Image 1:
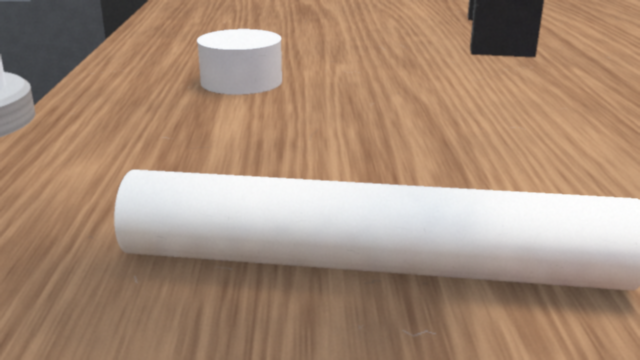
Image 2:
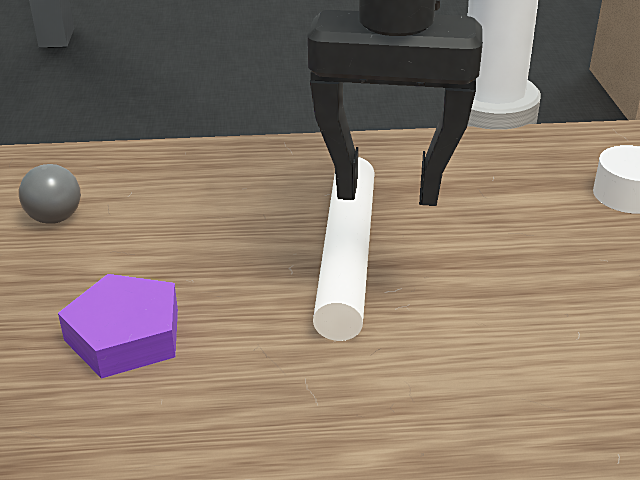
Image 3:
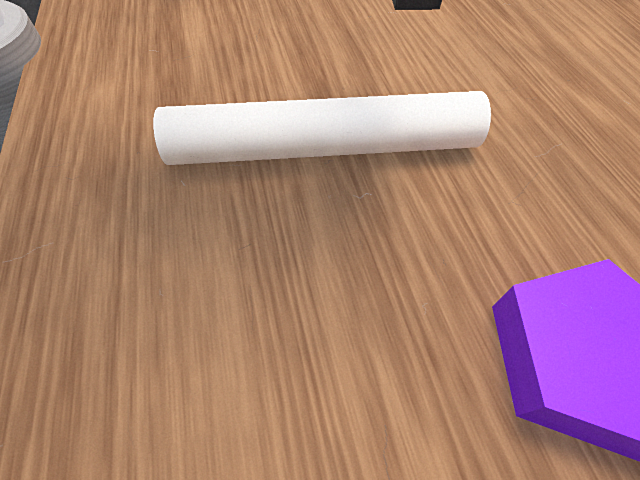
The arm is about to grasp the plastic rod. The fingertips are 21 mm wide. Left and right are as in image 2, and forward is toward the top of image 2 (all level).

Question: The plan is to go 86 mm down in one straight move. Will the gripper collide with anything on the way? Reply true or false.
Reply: true
